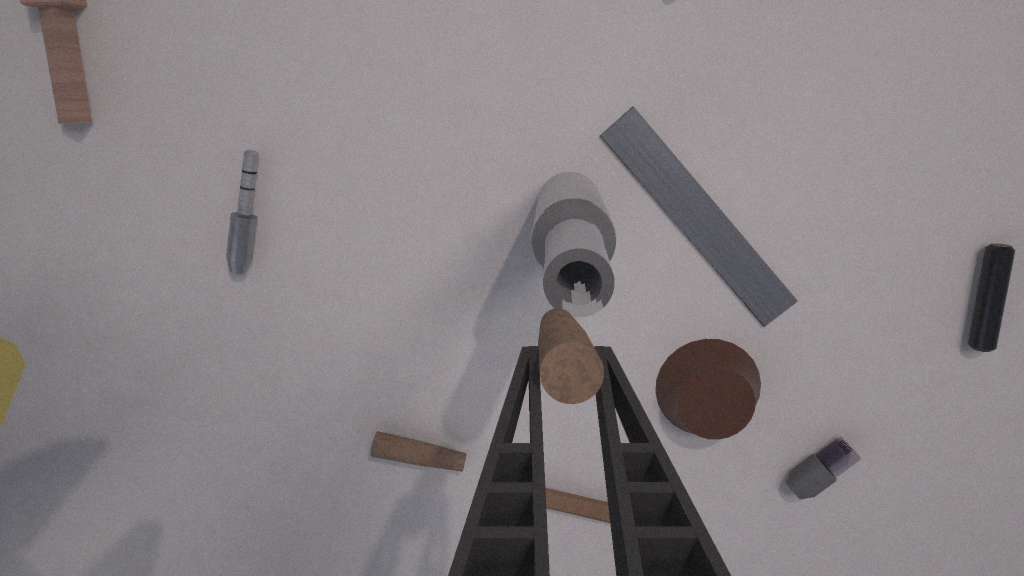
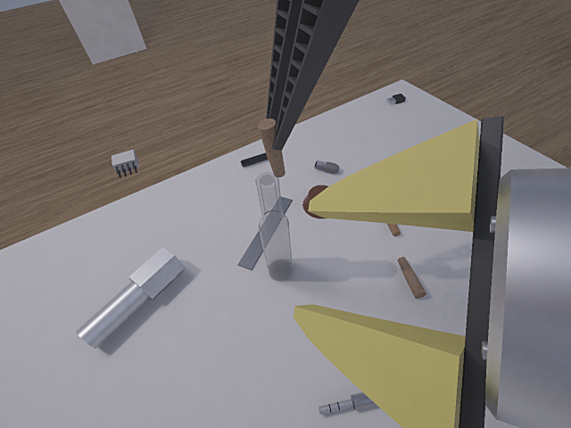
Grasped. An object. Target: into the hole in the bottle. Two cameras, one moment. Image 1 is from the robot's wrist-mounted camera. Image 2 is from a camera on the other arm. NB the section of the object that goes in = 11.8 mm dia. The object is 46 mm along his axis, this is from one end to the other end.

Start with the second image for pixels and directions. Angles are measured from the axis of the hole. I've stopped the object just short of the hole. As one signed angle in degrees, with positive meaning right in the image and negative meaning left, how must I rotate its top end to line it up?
6.7°
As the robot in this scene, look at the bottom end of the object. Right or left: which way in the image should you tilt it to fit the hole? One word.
left
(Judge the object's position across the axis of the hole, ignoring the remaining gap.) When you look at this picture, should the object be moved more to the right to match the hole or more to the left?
left
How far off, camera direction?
2 mm too close to the camera.
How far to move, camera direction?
2 mm away from the camera.
